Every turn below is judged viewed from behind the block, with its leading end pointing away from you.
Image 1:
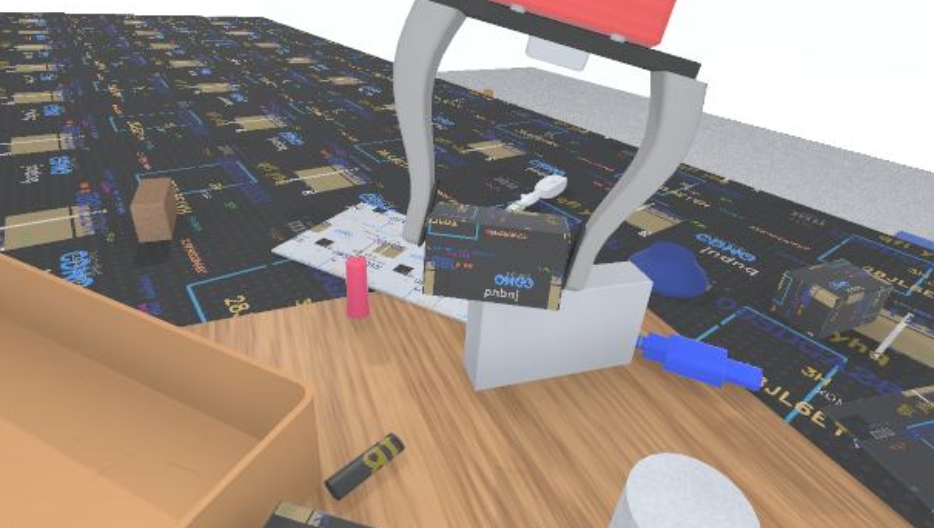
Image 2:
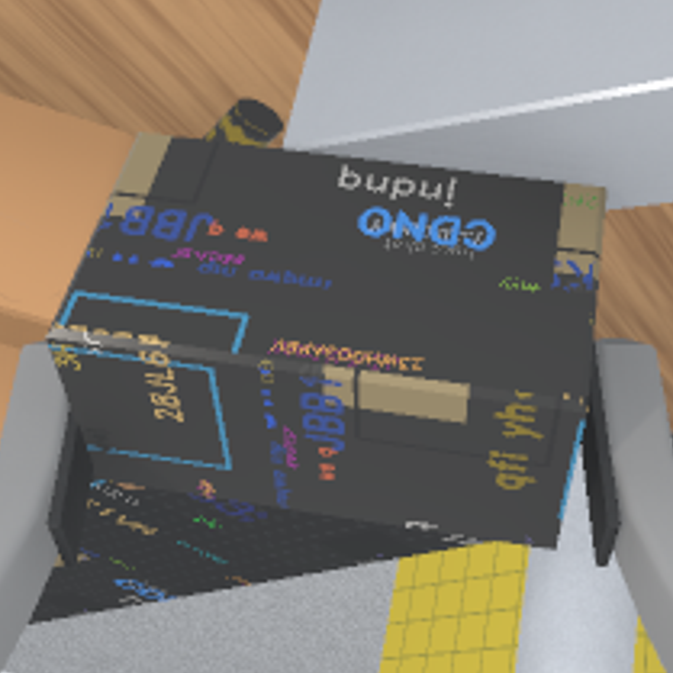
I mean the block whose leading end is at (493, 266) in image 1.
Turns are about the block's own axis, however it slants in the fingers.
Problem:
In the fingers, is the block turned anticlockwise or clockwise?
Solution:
Clockwise
